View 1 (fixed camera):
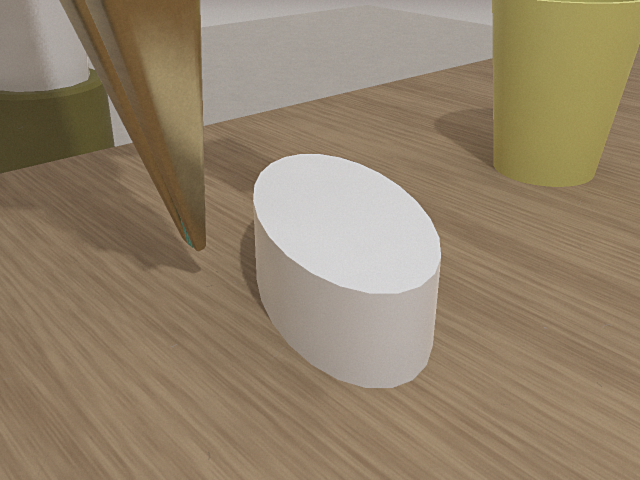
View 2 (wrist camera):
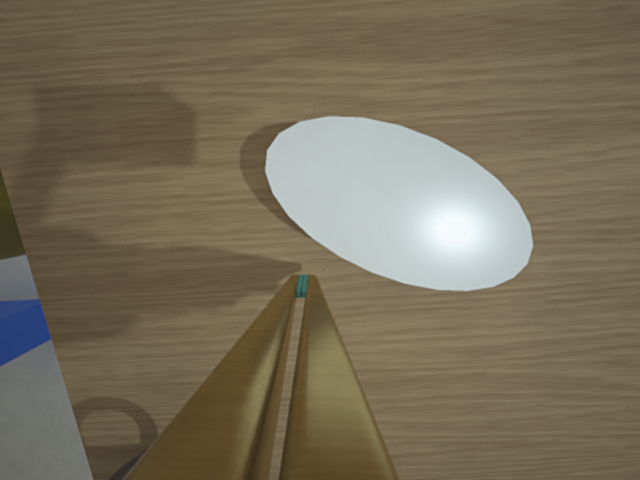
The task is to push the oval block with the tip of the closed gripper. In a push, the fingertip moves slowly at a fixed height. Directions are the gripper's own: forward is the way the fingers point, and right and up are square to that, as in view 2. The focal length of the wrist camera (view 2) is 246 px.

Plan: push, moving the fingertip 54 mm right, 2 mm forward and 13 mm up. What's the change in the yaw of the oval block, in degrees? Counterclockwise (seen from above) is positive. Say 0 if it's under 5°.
14

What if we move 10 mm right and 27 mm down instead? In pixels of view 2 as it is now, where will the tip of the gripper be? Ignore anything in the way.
(321, 318)

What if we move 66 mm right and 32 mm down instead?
(416, 326)

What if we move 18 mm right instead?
(336, 277)

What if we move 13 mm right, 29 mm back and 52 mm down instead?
(326, 396)

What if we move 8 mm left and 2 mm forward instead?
(289, 274)
